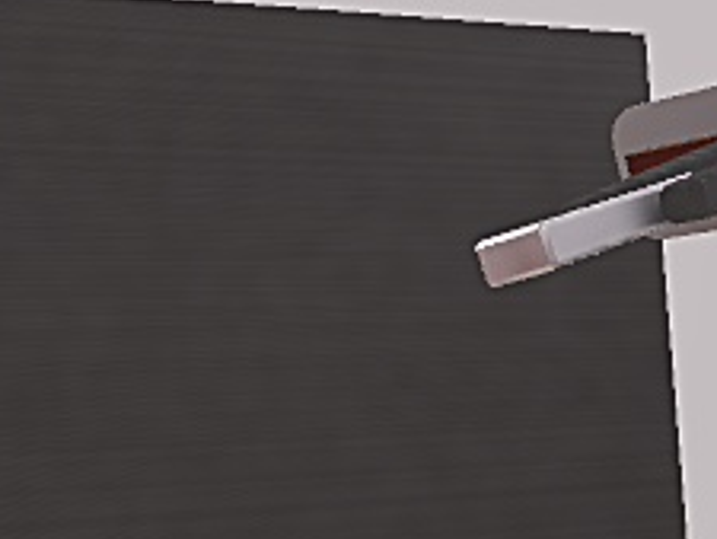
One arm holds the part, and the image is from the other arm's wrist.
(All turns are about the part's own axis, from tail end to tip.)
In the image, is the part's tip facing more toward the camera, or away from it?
toward
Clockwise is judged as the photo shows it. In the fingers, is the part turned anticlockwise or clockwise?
anticlockwise
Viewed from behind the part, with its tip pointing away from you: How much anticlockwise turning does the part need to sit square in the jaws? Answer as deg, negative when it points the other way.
6.0
